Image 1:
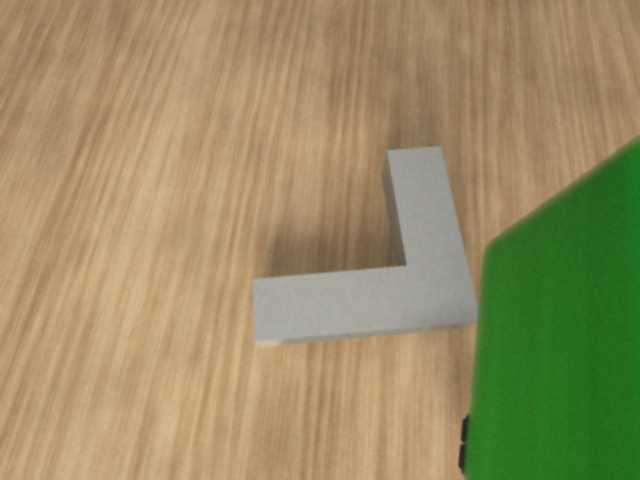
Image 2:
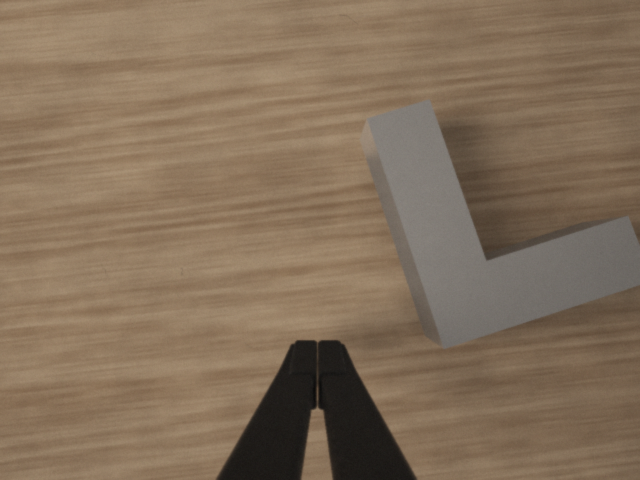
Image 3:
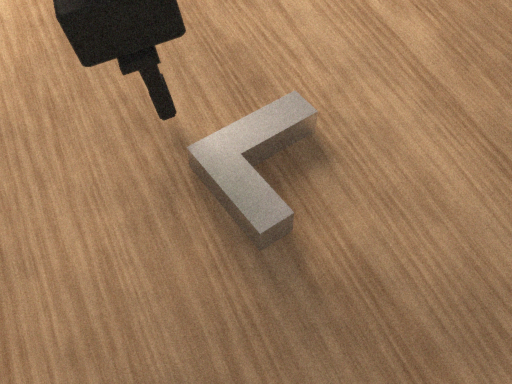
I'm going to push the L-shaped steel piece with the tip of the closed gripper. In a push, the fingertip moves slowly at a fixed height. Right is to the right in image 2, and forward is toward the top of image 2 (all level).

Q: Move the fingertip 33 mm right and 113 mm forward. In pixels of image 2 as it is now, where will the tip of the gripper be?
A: (397, 77)

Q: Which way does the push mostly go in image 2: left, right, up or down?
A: up

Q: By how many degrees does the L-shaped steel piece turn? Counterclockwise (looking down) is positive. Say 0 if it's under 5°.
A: -19

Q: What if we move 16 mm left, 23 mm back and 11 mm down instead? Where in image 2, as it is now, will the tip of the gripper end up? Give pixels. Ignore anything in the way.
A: (279, 403)

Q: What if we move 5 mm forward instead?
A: (317, 343)

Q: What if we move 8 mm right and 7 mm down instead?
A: (338, 351)

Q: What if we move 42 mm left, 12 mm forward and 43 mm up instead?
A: (154, 357)
